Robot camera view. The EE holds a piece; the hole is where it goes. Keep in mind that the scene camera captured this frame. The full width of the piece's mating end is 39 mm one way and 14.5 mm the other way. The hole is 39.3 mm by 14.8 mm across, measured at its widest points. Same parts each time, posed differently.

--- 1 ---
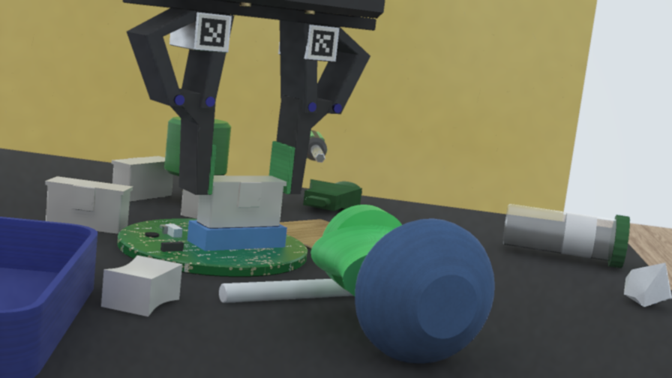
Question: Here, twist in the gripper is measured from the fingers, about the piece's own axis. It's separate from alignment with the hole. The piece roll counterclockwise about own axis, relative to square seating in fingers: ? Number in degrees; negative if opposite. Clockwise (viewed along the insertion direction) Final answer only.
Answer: 0
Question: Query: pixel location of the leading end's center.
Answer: (238, 223)
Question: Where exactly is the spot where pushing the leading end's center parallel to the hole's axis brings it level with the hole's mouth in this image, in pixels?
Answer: (238, 224)
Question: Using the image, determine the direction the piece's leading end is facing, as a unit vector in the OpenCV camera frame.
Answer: [-0.11, 0.98, 0.17]

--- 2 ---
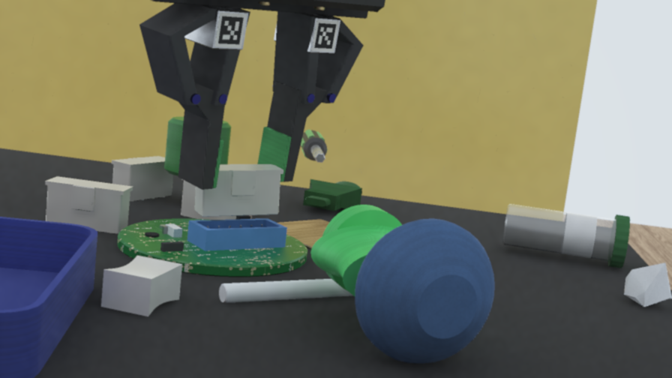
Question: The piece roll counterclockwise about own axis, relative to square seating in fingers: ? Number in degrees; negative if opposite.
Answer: -22
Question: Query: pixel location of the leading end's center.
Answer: (236, 212)
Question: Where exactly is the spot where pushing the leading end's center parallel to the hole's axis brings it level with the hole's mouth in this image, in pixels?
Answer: (235, 222)
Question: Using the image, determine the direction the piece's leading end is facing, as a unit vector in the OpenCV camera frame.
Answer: [-0.07, 0.98, 0.20]

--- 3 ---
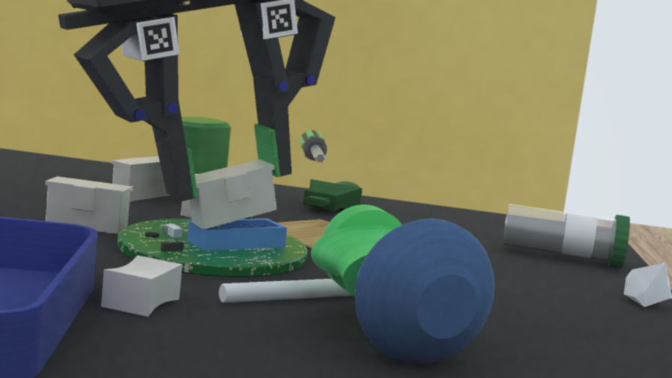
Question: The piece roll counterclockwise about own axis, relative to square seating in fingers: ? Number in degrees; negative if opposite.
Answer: 0
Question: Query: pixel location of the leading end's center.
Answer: (234, 216)
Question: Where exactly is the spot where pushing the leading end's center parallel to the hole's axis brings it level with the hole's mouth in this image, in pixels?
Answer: (233, 226)
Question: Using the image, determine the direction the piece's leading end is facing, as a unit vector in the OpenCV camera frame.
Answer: [0.09, 0.95, 0.30]

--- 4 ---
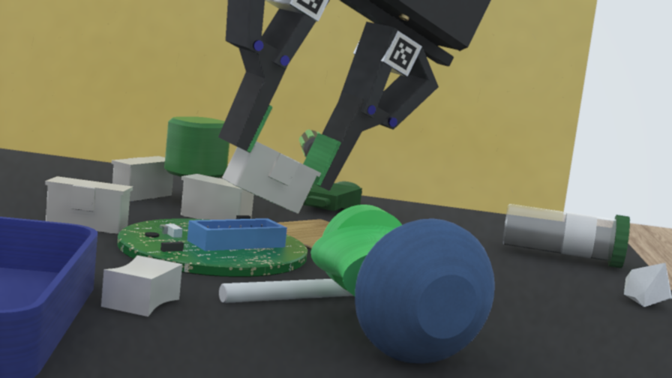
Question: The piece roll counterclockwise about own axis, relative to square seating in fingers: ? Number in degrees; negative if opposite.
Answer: 0
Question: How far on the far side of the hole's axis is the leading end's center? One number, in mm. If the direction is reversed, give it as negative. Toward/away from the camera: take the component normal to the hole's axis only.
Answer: -13
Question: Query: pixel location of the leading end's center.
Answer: (260, 196)
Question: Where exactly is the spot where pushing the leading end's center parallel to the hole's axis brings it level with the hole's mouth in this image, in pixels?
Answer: (256, 232)
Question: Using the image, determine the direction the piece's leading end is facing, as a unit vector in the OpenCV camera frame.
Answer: [-0.44, 0.90, 0.00]

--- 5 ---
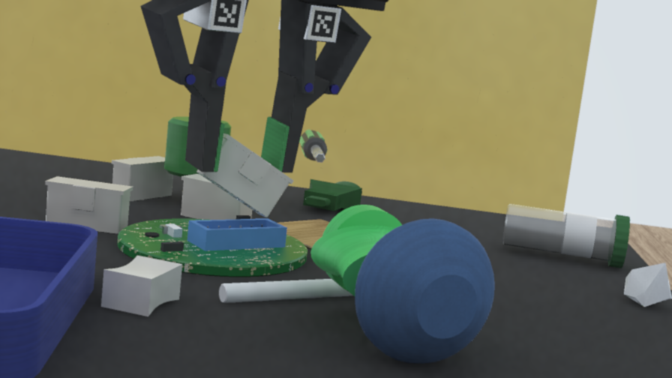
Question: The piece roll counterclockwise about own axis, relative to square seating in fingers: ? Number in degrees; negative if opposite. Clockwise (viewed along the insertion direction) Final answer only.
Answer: -15
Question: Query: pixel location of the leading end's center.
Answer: (231, 195)
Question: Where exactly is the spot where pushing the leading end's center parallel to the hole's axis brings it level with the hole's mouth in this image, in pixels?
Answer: (229, 222)
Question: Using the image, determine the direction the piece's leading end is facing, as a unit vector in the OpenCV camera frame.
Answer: [-0.54, 0.84, -0.13]

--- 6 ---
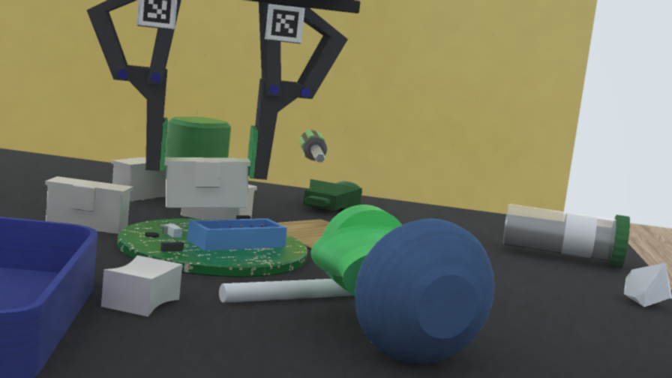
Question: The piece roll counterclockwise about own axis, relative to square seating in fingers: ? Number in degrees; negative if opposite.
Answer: 0
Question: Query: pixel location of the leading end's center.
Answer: (206, 205)
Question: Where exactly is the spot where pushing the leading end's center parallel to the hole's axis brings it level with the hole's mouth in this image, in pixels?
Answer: (205, 220)
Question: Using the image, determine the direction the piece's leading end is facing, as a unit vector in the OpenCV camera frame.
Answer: [-0.03, 0.99, 0.15]

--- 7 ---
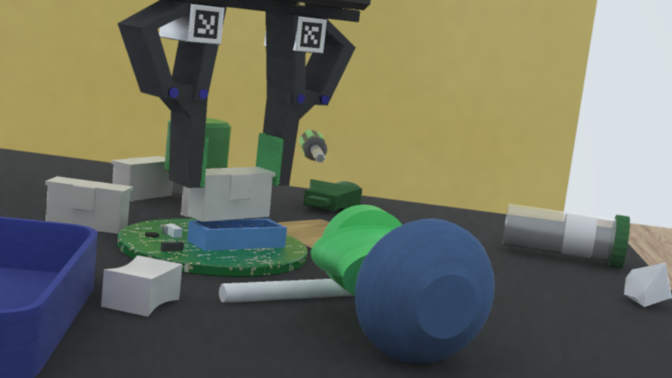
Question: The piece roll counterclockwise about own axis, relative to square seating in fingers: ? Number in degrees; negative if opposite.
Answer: 0
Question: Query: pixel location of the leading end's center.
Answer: (229, 216)
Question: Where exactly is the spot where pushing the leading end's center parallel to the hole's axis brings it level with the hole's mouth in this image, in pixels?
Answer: (228, 222)
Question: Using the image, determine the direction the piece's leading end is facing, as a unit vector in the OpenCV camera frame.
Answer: [-0.10, 0.98, 0.19]

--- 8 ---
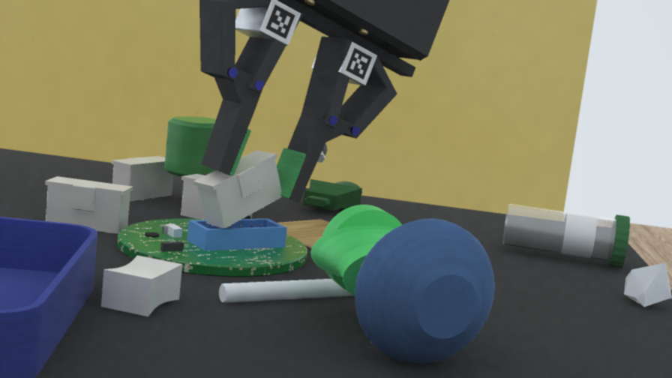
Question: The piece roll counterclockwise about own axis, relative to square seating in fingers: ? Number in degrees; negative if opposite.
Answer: 13
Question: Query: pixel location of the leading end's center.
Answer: (245, 209)
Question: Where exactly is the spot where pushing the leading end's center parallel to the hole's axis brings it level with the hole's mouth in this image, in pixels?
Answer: (243, 224)
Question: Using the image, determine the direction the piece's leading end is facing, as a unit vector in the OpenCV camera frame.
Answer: [0.17, 0.91, 0.38]
